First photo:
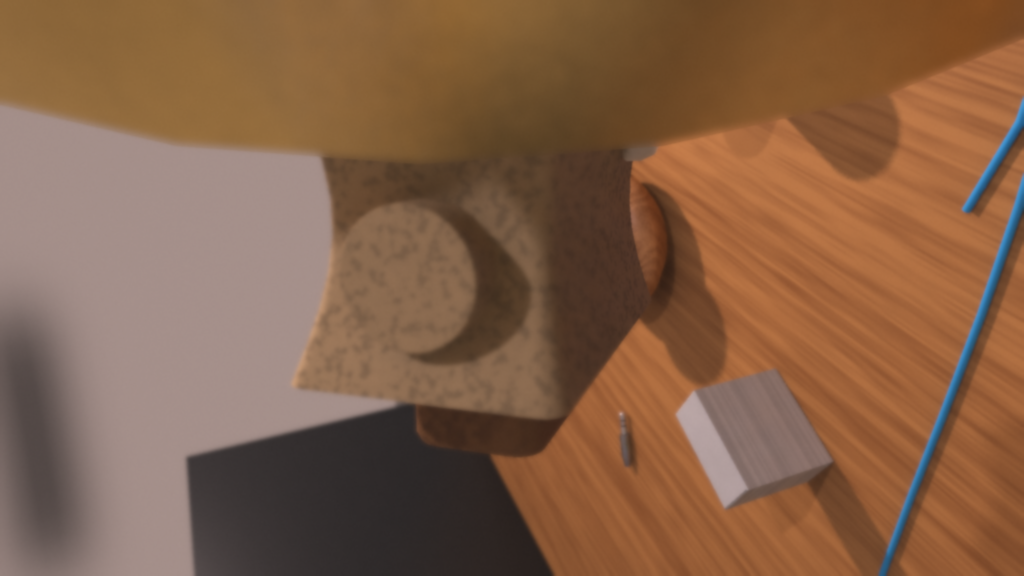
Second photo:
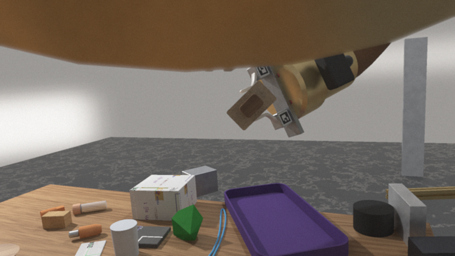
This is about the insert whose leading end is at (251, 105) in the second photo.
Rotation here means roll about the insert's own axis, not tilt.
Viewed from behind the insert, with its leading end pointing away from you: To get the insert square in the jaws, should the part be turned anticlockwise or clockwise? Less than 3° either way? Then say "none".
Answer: anticlockwise

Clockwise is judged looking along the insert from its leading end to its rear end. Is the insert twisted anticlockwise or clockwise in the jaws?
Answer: anticlockwise

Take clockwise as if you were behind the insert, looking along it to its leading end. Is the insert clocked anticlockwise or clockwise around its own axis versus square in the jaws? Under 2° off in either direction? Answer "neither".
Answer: clockwise
